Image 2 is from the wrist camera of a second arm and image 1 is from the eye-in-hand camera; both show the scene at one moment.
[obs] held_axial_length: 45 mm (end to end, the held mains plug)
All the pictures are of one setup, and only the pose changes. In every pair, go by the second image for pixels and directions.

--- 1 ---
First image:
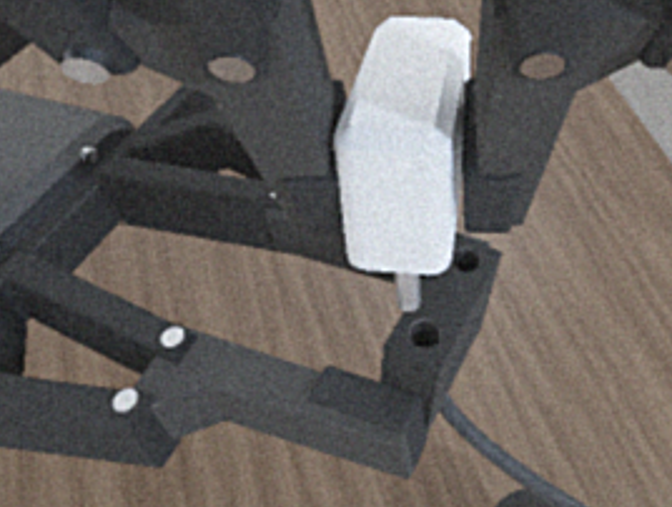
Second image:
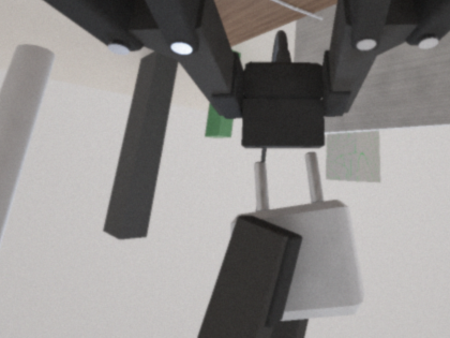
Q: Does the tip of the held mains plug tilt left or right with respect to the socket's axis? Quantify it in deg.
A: Left, 6.3°
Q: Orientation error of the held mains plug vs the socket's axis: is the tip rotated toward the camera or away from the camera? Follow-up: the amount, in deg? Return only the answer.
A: Away, 9.2°
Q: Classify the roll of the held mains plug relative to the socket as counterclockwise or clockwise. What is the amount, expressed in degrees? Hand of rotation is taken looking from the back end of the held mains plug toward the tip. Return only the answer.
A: Counterclockwise, 18.6°

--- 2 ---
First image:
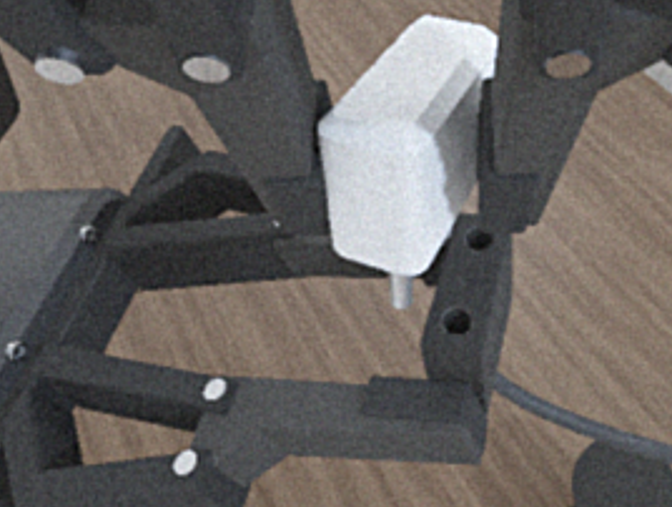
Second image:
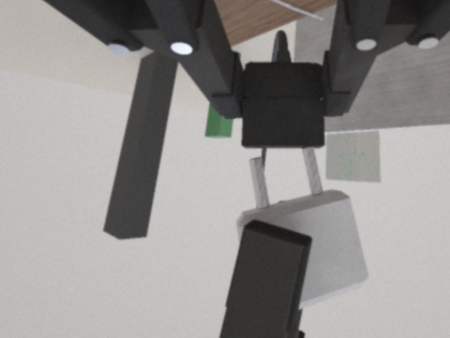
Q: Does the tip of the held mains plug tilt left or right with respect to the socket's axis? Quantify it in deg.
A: Left, 11.5°
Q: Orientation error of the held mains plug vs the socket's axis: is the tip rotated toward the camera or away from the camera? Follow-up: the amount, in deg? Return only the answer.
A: Toward, 1.7°
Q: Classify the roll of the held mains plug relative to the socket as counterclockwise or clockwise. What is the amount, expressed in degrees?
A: Clockwise, 7.7°

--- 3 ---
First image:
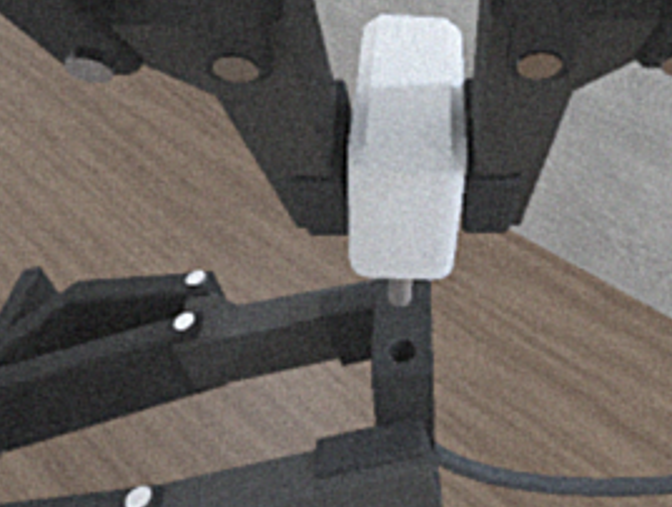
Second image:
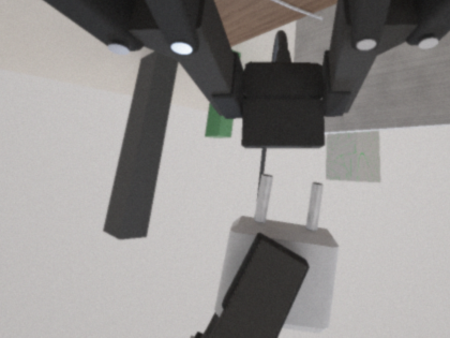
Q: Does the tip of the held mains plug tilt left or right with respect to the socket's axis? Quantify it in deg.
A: Right, 9.6°
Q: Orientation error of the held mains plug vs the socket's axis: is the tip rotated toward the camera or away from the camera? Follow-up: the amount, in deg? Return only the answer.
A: Toward, 3.9°
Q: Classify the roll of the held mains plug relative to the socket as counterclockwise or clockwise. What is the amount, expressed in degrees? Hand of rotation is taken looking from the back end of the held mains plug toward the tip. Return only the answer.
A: Clockwise, 1.3°

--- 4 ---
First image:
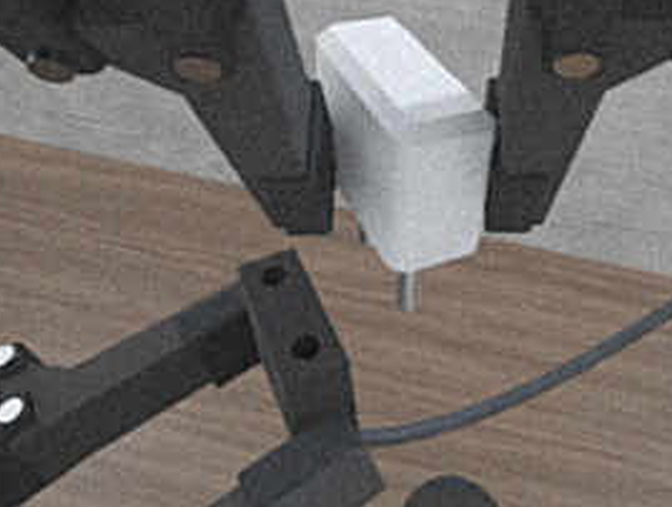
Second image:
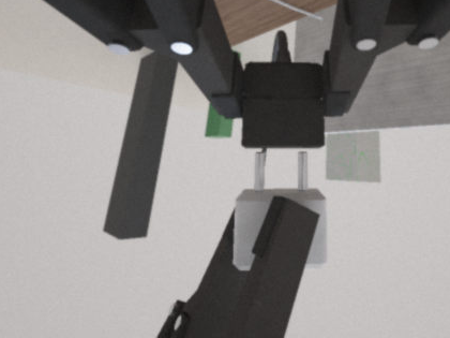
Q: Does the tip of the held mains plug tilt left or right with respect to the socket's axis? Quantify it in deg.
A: Right, 0.1°
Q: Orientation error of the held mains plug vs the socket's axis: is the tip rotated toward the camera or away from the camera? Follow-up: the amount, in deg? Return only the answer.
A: Toward, 6.5°
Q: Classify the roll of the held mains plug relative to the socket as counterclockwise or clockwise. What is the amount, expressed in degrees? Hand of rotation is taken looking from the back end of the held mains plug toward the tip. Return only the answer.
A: Counterclockwise, 0.2°

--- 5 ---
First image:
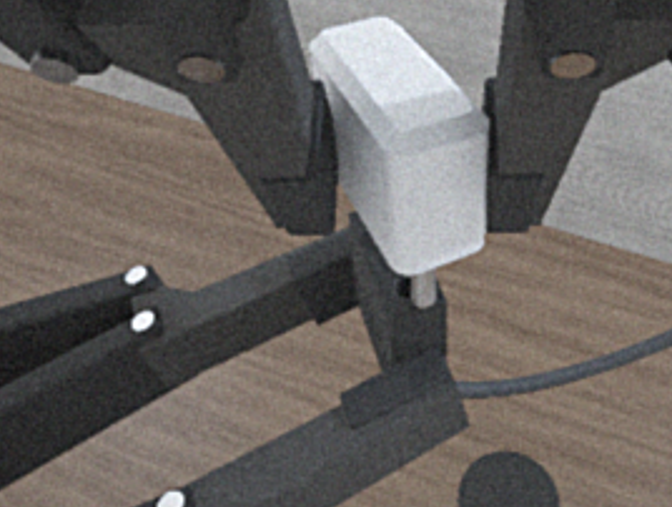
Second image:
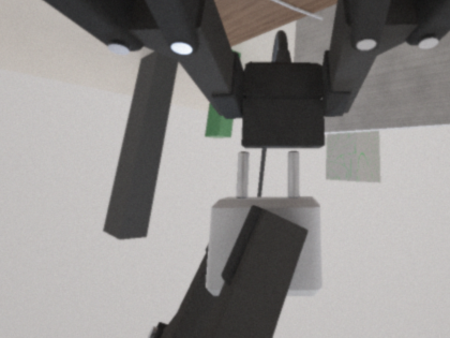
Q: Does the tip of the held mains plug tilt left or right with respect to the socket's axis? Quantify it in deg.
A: 0.0°
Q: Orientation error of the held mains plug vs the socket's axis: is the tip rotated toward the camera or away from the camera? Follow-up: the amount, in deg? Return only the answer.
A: 0.0°
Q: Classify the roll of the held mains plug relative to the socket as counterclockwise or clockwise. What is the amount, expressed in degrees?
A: Counterclockwise, 6.7°
